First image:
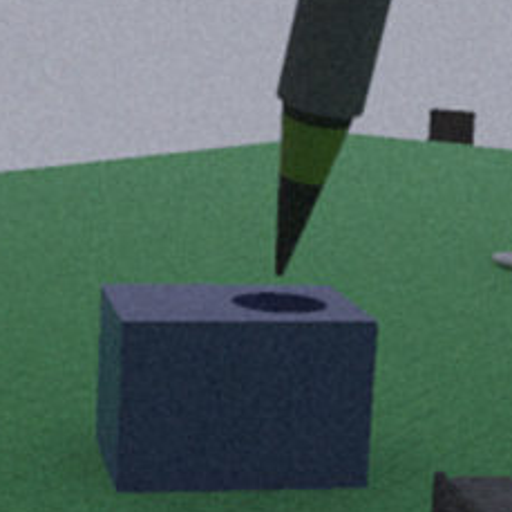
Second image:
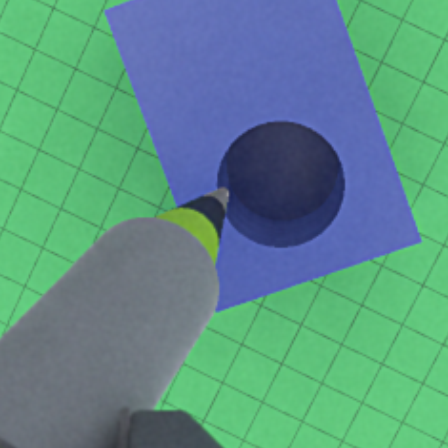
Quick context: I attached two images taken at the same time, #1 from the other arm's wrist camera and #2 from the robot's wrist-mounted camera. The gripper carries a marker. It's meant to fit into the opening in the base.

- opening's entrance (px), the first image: [279, 302]
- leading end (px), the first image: [278, 274]
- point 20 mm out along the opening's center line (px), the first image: [284, 206]
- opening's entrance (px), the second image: [280, 184]
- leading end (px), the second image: [223, 192]
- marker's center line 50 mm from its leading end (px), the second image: [116, 327]
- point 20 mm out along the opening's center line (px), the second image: [278, 202]
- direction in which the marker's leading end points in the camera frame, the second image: [0.28, -0.30, 0.91]
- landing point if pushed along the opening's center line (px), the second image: [226, 186]
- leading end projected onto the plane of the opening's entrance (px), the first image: [276, 311]
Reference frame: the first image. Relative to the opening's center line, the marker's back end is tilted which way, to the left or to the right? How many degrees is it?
right, 9.5°
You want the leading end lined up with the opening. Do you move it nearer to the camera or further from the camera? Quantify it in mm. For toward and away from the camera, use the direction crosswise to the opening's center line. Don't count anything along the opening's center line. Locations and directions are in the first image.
further, 8.5 mm
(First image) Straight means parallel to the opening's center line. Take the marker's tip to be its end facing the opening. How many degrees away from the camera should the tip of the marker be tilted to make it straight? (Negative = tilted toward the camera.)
-11.8°
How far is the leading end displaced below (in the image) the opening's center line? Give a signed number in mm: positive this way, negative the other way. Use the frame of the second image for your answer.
0.4
